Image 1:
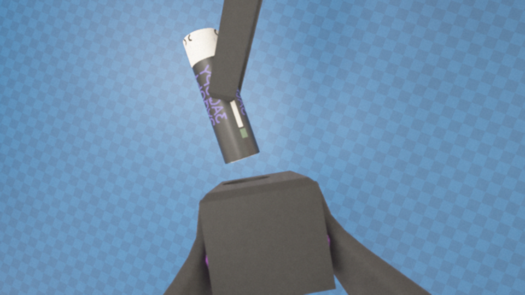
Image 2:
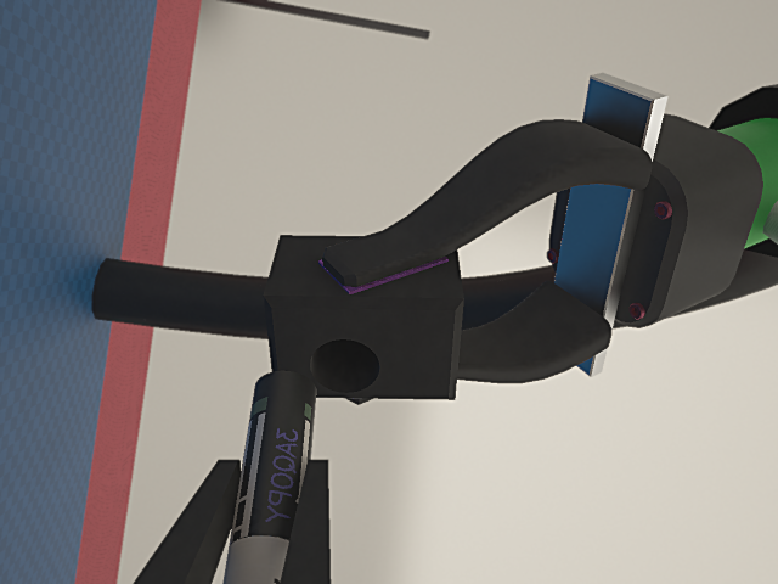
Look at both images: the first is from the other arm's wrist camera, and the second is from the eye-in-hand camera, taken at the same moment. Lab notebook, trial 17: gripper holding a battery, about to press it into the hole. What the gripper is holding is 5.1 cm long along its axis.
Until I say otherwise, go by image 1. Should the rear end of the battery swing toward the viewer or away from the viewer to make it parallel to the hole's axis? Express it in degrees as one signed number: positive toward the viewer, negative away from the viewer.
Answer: -1
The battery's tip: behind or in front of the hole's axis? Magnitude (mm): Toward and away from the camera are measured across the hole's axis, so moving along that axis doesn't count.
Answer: Behind, 13 mm
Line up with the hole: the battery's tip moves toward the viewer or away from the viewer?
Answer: Toward
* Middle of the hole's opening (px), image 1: (246, 180)
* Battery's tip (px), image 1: (242, 158)
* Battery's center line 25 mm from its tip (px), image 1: (221, 97)
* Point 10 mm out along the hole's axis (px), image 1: (241, 151)
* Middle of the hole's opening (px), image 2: (344, 366)
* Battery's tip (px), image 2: (285, 388)
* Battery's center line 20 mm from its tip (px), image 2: (276, 464)
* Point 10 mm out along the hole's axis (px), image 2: (342, 395)
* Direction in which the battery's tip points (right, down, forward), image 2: [0.00, -0.70, 0.72]
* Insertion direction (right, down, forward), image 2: [0.02, -0.57, 0.82]
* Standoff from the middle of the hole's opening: 8 mm
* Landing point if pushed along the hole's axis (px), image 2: (290, 367)
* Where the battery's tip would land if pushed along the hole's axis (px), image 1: (246, 178)
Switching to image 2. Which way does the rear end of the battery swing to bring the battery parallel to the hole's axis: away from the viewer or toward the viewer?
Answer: Toward
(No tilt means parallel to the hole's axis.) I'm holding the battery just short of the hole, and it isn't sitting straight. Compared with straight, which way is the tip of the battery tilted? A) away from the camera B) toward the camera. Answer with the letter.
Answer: B
